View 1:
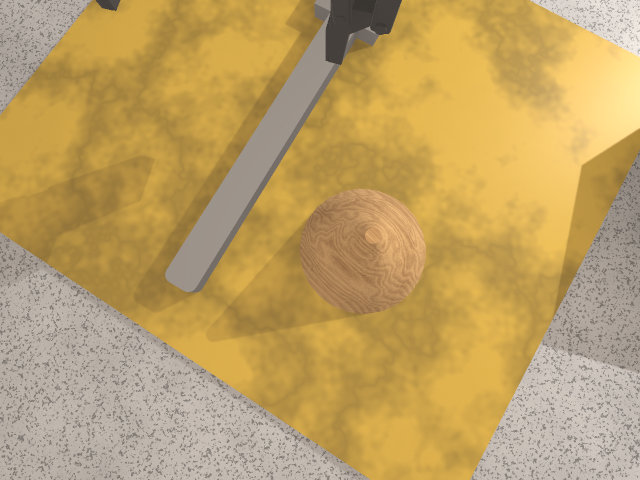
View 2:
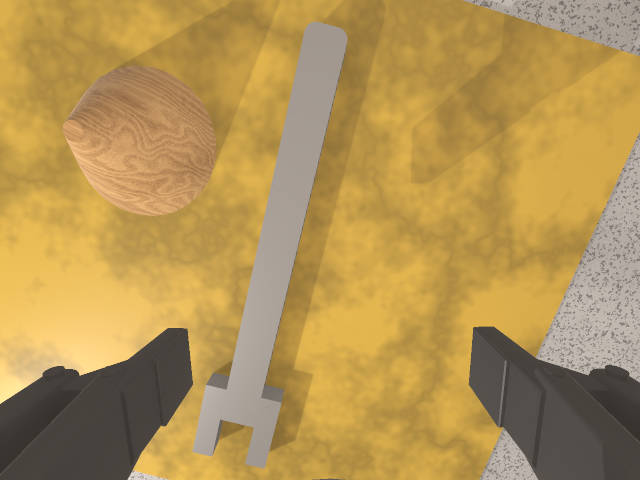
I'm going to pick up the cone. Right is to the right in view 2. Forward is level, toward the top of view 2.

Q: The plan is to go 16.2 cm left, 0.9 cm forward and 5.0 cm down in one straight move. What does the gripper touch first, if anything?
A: Nothing
